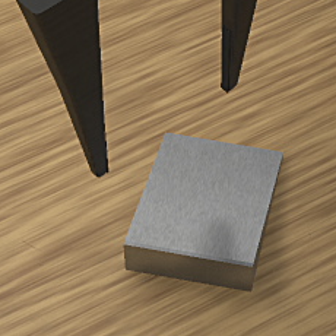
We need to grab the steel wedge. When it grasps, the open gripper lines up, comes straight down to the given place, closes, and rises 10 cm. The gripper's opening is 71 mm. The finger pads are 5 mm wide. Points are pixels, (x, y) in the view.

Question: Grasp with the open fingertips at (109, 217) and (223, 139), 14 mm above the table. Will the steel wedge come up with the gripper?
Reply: No.
